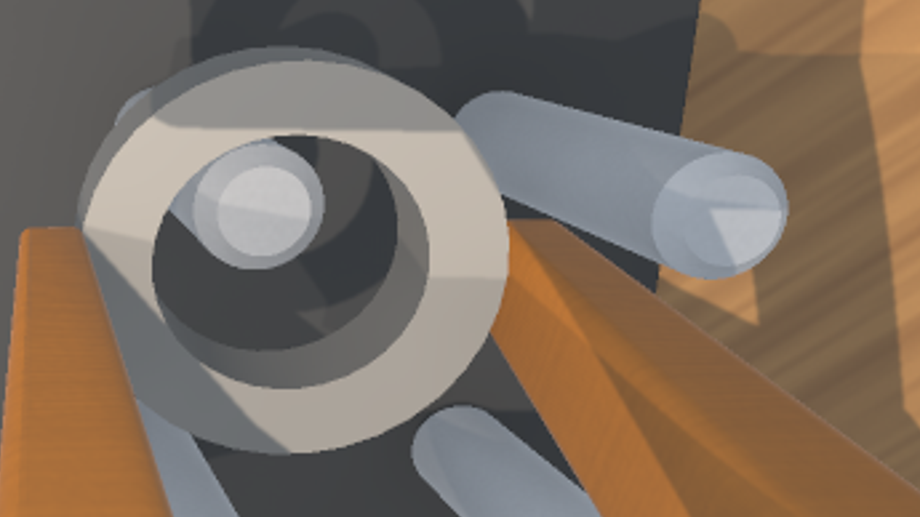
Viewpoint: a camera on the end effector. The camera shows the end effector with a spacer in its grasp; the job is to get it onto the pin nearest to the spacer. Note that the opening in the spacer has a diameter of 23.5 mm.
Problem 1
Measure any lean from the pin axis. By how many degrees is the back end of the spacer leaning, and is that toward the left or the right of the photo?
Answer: 5.2°, toward the left.
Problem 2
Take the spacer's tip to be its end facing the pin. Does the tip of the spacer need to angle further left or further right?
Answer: Further left
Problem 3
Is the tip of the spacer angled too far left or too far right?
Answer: Too far right
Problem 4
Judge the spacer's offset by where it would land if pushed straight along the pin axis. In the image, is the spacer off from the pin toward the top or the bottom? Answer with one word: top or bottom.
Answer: bottom
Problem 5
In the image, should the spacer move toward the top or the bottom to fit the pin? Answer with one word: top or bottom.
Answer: top
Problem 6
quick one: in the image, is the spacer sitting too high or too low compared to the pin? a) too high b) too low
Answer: b
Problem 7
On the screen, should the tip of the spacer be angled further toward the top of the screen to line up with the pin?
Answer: No
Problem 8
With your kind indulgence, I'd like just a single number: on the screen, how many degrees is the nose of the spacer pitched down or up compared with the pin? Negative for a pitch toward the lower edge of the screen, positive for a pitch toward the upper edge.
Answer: +2.4°
